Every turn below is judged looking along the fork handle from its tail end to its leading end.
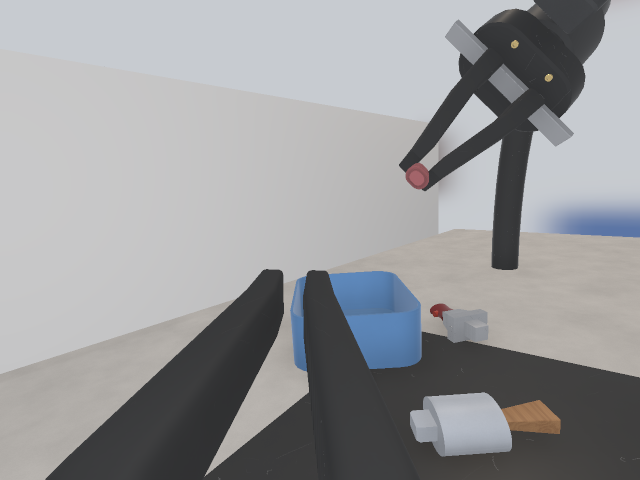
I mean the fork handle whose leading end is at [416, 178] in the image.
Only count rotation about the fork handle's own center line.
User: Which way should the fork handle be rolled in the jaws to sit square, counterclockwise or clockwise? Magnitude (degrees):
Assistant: 0°
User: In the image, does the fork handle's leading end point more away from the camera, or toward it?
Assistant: Toward
